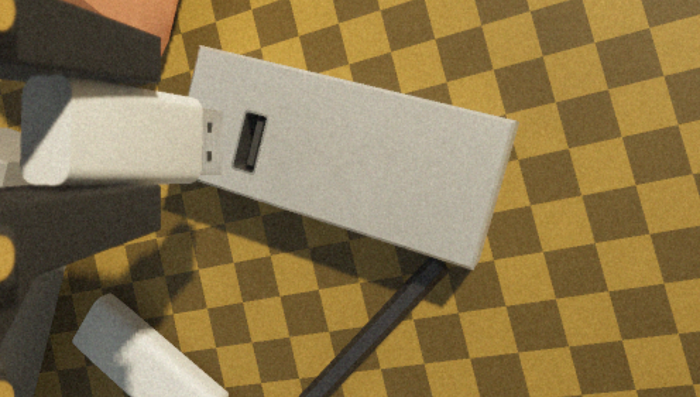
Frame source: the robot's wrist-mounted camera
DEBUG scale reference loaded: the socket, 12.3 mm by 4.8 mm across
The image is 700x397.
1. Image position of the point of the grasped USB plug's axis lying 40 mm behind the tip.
[88, 133]

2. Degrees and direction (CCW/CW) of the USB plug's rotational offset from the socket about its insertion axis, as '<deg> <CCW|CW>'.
14.9 CCW

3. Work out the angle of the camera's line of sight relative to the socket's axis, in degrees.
20.9°

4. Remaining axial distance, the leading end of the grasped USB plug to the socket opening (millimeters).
19.6 mm

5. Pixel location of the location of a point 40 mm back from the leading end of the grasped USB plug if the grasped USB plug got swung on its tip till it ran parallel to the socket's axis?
[101, 145]

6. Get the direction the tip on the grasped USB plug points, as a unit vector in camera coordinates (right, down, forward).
[0.49, 0.05, 0.87]

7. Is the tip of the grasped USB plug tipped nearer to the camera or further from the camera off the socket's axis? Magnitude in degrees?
nearer, 3.1°

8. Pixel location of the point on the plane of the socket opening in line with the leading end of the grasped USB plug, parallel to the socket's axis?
[249, 142]

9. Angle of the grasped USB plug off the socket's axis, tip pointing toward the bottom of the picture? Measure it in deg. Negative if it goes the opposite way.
+2.7

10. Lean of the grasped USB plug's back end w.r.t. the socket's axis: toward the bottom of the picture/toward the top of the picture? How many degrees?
up, 2.7°

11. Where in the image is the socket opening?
[249, 142]

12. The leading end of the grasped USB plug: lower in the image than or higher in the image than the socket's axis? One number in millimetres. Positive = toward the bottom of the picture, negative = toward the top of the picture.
-0.1

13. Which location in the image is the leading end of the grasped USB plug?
[212, 142]
